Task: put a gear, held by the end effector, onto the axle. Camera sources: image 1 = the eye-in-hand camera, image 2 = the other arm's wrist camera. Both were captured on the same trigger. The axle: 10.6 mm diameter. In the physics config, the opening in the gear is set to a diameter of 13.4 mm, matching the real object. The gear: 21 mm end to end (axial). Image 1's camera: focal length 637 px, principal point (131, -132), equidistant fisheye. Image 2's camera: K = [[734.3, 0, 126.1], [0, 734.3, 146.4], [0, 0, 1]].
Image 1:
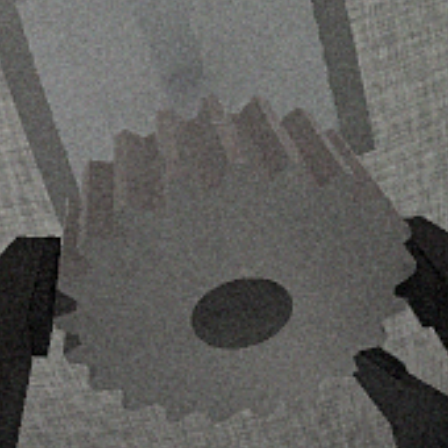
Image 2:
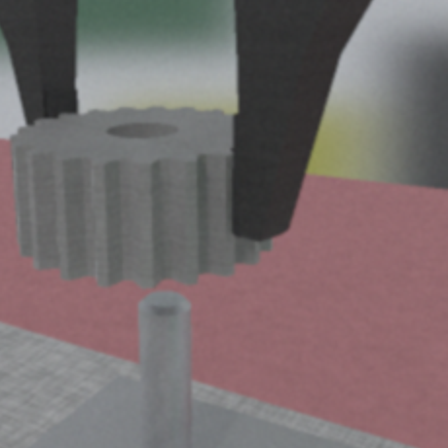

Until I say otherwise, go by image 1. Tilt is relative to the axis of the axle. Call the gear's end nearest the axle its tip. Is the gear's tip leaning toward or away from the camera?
It's leaning toward the camera.

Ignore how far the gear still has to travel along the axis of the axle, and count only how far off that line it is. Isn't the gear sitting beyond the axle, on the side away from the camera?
Yes

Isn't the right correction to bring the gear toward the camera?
Yes
